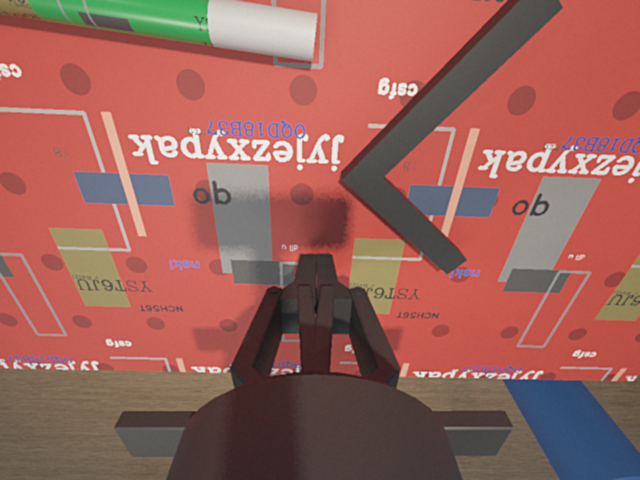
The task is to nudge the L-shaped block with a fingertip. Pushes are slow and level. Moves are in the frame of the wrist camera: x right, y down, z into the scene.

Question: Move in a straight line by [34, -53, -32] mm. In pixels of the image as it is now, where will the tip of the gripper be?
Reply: [384, 169]

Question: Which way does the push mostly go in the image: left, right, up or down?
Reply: up

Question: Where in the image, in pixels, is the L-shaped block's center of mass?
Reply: [425, 159]

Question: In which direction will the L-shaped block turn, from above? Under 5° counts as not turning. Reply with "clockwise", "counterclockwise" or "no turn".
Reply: clockwise
